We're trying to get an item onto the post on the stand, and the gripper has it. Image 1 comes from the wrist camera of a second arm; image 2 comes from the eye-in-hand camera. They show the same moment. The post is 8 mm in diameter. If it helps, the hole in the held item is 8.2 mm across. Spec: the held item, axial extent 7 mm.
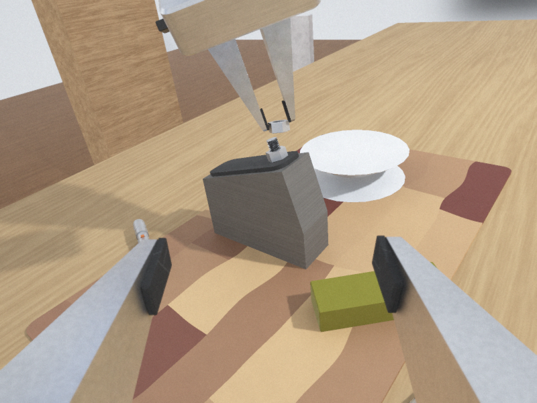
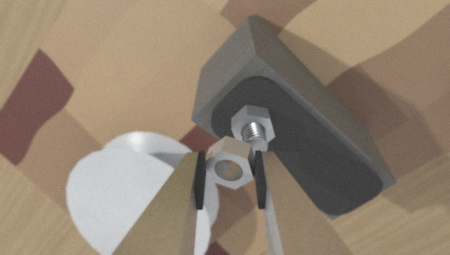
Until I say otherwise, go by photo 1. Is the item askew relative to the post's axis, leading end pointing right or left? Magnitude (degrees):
left, 12 degrees
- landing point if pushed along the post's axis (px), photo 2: (233, 148)
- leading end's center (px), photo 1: (279, 131)
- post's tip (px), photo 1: (271, 139)
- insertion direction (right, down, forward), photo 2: [0.00, -0.56, 0.83]
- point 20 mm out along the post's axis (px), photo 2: (261, 198)
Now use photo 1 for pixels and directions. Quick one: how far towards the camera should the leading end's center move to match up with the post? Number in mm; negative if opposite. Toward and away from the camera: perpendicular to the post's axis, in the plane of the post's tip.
+0.3
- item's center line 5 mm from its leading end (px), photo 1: (278, 124)
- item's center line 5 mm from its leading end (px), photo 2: (229, 166)
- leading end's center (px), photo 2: (233, 154)
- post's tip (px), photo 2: (255, 148)
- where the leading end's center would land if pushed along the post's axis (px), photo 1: (280, 135)
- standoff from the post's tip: 3.0 mm
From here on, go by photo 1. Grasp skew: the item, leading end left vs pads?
yes
